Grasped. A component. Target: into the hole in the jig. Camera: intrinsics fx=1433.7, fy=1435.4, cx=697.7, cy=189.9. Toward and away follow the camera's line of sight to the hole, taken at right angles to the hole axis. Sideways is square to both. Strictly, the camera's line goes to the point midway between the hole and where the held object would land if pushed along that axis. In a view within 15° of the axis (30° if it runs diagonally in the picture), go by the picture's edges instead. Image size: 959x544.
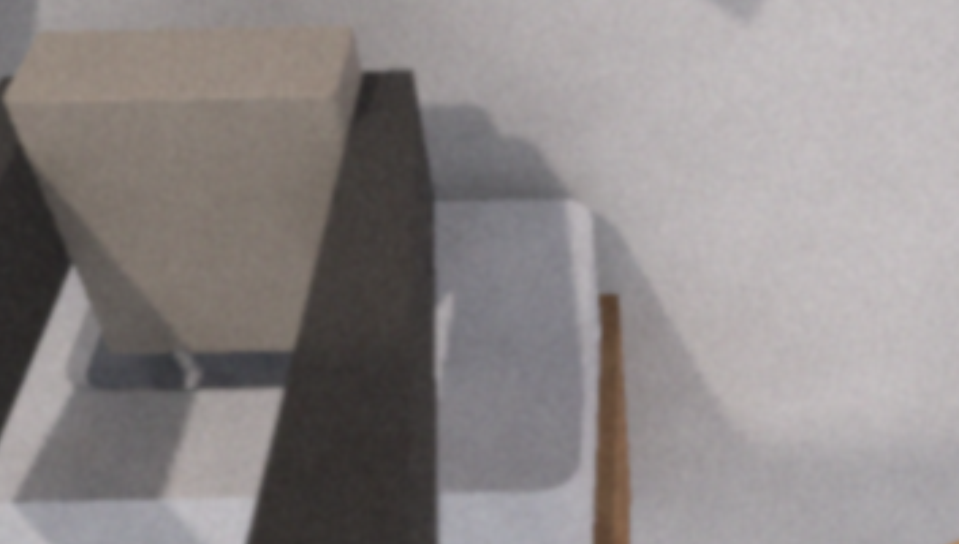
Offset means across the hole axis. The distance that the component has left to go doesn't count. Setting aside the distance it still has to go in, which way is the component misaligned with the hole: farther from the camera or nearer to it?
Nearer
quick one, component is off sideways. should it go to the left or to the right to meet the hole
to the left
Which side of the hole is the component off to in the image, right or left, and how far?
Right, 1.0 mm
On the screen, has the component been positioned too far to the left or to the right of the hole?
It has been positioned too far to the right.
